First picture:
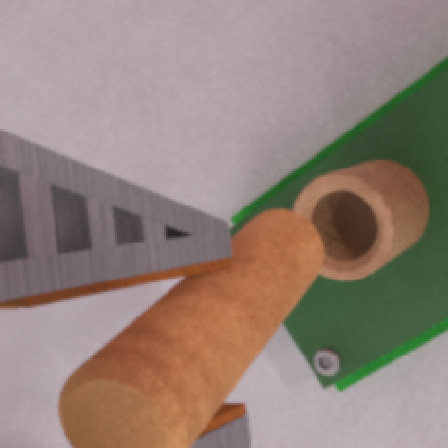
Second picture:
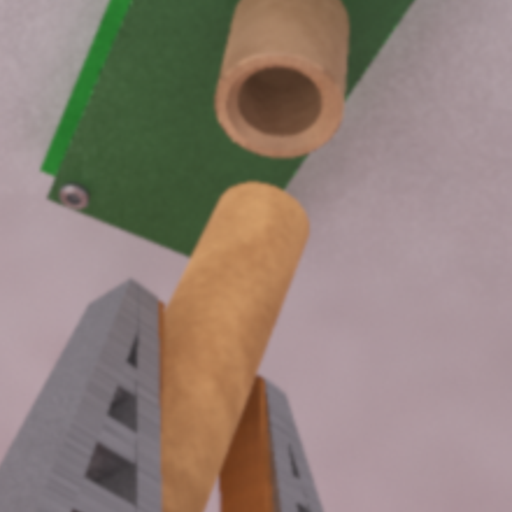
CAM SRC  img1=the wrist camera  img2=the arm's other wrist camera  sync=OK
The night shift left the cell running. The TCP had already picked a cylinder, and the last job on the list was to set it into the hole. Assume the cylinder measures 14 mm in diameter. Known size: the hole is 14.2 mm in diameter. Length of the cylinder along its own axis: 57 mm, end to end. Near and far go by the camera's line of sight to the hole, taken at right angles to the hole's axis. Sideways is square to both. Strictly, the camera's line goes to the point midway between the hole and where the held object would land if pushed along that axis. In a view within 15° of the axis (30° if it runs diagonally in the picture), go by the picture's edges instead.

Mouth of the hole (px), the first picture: [340, 227]
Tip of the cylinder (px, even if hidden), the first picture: [285, 247]
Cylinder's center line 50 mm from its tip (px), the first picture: [146, 396]
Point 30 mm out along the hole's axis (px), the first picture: [269, 261]
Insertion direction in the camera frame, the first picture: [0.38, -0.17, 0.91]
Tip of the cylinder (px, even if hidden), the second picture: [265, 214]
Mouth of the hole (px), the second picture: [278, 108]
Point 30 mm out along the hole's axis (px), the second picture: [260, 233]
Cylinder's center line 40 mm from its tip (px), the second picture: [171, 429]
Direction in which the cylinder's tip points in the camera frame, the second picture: [0.33, -0.63, 0.70]
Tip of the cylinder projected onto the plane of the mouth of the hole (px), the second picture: [280, 114]
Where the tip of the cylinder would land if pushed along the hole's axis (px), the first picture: [341, 221]
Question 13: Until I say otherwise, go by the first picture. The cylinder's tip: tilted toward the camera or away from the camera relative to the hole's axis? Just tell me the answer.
Away
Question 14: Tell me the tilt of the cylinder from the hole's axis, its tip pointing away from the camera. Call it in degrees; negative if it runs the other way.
5
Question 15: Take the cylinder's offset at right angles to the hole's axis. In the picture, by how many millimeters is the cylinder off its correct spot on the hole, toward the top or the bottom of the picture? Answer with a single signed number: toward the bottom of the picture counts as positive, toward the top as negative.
-0.9 mm
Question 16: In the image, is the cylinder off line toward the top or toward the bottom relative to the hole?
Toward the top
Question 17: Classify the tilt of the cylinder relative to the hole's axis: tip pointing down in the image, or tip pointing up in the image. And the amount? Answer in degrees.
Up, 9 degrees
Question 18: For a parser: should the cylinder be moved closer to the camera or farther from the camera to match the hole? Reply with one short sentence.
It should be moved farther from the camera.
